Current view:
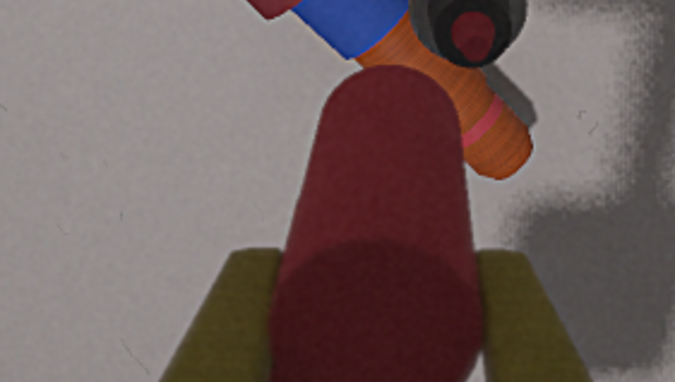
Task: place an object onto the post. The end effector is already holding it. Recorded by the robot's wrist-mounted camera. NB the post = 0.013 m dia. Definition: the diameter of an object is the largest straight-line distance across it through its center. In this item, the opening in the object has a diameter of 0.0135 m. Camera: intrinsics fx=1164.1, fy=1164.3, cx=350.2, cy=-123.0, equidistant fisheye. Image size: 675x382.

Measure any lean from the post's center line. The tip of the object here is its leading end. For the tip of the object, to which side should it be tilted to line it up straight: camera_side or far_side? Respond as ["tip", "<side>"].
["tip", "camera_side"]
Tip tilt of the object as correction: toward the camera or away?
As correction, the tip should be tilted 7° toward the camera.
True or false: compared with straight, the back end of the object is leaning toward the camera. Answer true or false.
true
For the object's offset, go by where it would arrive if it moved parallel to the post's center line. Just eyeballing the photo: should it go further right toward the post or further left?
It should go further right.
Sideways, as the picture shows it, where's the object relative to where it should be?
Too far left
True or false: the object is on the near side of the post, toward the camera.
True
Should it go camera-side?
No.
